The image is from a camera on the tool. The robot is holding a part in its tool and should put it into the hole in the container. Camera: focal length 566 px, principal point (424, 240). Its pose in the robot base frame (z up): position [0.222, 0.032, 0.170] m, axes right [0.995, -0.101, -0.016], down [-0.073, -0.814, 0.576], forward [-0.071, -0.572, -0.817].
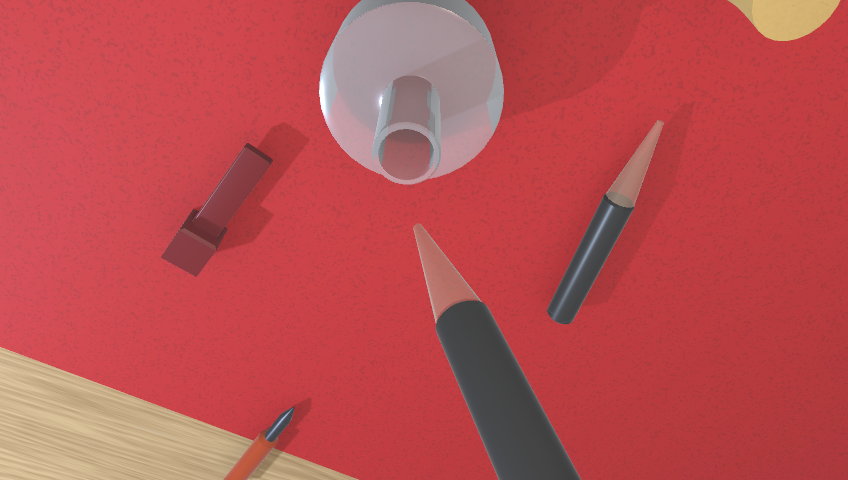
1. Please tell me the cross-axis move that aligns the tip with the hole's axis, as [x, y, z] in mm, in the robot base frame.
[-1.0, 14.7, 0.0]
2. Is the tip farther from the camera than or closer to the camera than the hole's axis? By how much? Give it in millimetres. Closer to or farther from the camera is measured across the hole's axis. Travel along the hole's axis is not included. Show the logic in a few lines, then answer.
Tip at (417, 226), hole at (406, 155)
Gap along the axis ≈ 6.7 mm
Pushed straight in, it lands at (418, 211)
Its miss has a component of 54.8 px farther from the camera
Scale that way ≈ 3.83 px/mm
Offset = 54.8 / 3.83 = 14.3 mm
=> 14.3 mm farther
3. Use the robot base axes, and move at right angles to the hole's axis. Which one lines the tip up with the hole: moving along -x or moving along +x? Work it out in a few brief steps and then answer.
Move right ≈ -3.5 mm, along [0.99, -0.17, 0.00]
Move farther from the camera ≈ -14.3 mm, along [-0.17, -0.99, 0.00]
x: -3.5 × 0.99 + -14.3 × -0.17 = -1.0 mm
=> -x
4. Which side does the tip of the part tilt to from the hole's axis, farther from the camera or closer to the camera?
closer
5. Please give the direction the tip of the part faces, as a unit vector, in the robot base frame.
[-0.30, 0.10, -0.95]
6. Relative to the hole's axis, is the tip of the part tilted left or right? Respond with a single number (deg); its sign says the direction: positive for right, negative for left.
-18
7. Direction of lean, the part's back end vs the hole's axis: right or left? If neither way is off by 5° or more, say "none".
right
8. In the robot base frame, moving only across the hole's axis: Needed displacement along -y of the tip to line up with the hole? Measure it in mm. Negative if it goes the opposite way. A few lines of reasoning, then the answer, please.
Move right ≈ -3.5 mm, along [0.99, -0.17, 0.00]
Move farther from the camera ≈ -14.3 mm, along [-0.17, -0.99, 0.00]
y: -3.5 × -0.17 + -14.3 × -0.99 = 14.8 mm
=> -14.8
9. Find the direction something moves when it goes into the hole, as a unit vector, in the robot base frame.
[0.00, 0.00, -1.00]
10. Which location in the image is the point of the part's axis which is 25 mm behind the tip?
(454, 303)
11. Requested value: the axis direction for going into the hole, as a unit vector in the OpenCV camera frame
[0.02, -0.58, 0.82]
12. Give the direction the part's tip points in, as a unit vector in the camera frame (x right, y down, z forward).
[-0.29, -0.61, 0.74]
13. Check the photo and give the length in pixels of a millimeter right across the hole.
4.5
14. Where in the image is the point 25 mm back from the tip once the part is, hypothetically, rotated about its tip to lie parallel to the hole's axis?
(414, 300)
